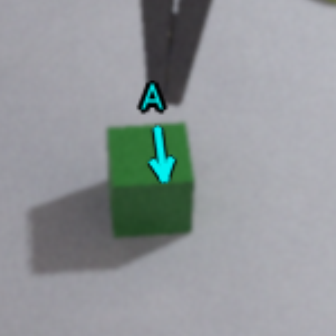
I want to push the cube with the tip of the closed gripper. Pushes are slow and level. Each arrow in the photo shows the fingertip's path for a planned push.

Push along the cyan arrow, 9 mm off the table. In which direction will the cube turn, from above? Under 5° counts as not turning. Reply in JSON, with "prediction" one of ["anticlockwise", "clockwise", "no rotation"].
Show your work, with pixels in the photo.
The push goes from [157, 129] to [164, 178].
In the photo, it goes mostly down.
The center of mass is at [149, 180]. Projected to the push's height, it's at [149, 193].
The push's line passes right of the center of mass.
Pushing down, right of the center of mass, turns it clockwise.
Answer: {"prediction": "clockwise"}
